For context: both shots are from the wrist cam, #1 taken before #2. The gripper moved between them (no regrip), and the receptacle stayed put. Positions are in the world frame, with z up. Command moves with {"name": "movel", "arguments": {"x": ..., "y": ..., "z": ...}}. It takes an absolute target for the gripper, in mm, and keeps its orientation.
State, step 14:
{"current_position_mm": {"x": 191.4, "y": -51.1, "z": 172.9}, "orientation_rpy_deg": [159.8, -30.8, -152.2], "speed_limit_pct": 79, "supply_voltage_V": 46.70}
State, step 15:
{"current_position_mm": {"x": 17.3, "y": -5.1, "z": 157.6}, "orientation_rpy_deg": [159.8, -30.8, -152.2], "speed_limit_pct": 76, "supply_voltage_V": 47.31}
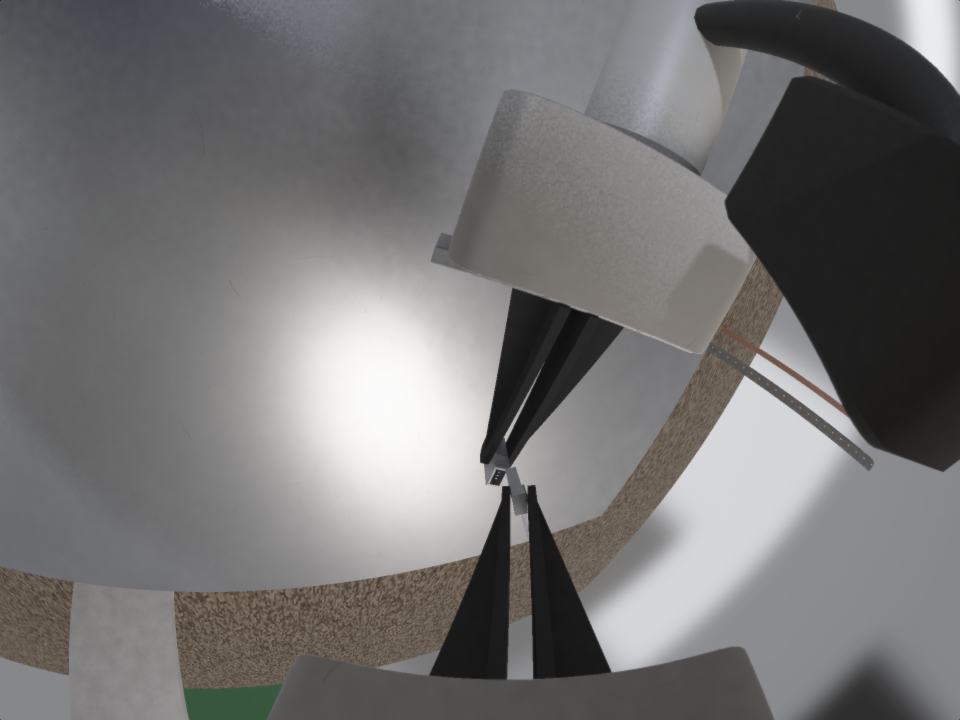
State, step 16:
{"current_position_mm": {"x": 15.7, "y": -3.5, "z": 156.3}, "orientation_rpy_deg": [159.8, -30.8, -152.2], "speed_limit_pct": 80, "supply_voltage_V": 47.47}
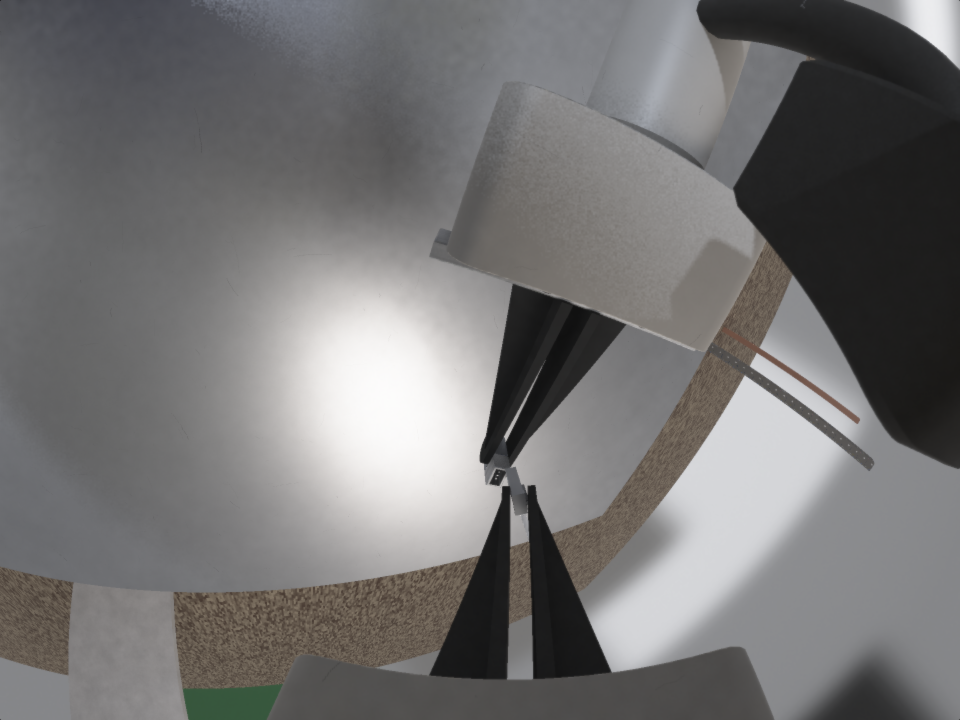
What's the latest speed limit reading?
80%

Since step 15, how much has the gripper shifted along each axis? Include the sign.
{"x": -1.6, "y": 1.6, "z": -1.3}
